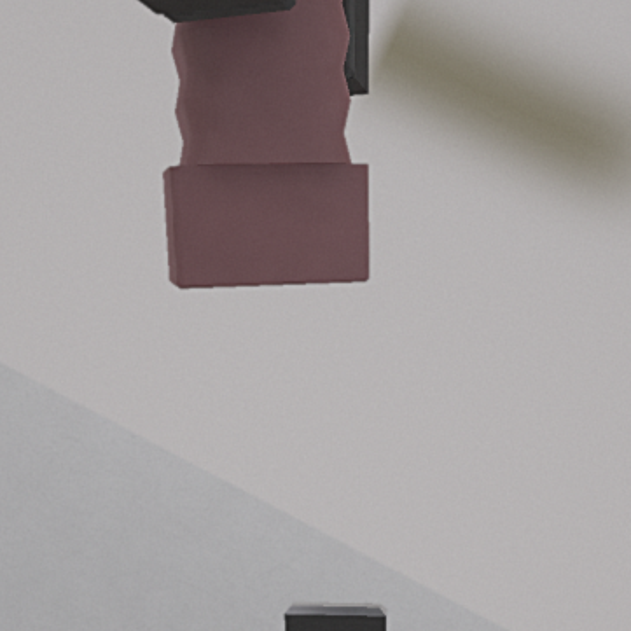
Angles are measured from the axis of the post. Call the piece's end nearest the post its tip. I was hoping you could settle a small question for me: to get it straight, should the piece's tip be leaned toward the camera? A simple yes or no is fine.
Yes
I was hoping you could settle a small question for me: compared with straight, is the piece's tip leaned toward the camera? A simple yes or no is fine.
No
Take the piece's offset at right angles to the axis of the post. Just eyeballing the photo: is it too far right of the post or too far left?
It's too far left.
